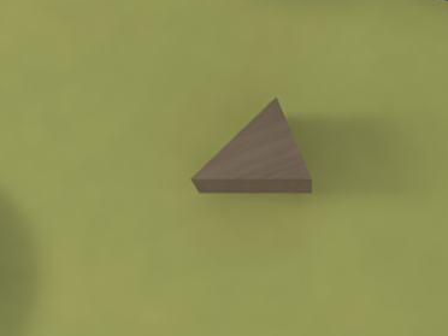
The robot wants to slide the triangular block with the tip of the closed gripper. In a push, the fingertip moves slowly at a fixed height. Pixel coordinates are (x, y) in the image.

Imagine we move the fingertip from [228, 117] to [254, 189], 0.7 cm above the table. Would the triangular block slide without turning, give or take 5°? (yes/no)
no
